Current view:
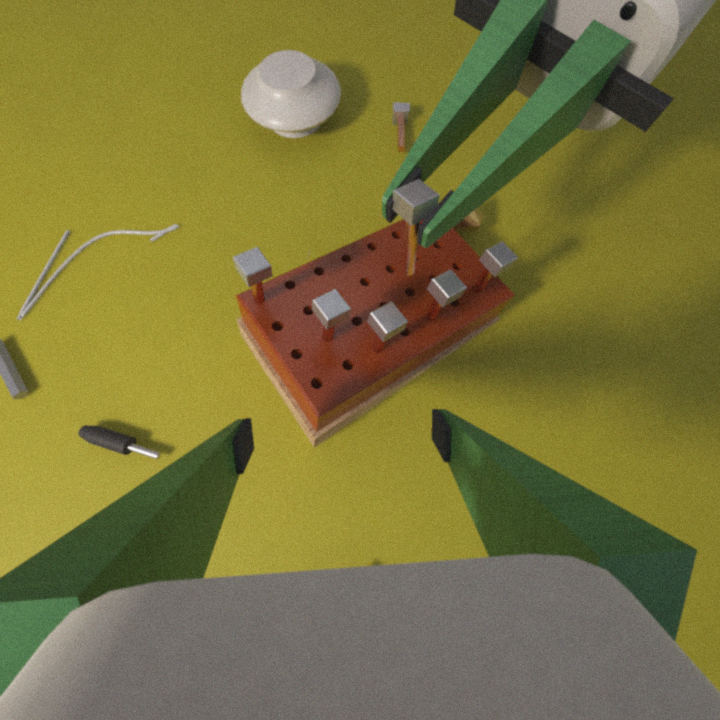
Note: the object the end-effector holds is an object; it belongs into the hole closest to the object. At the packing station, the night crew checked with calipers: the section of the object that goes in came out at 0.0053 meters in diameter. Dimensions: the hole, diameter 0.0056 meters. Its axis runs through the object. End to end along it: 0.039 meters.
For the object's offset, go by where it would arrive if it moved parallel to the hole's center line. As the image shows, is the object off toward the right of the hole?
Yes
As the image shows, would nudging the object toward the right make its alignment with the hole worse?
Yes
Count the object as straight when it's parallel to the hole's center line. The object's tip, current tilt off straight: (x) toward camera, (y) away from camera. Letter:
x
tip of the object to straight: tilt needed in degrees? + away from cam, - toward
+4.1°
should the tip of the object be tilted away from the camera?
yes
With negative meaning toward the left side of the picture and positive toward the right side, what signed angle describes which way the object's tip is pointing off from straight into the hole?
+11.7°
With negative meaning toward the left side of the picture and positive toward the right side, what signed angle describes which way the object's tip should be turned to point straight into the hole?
-11.7°
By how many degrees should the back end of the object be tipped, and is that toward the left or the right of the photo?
11.7°, toward the right.
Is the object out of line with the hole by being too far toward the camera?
Yes
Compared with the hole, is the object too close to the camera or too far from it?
Too close
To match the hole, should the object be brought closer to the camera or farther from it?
Farther
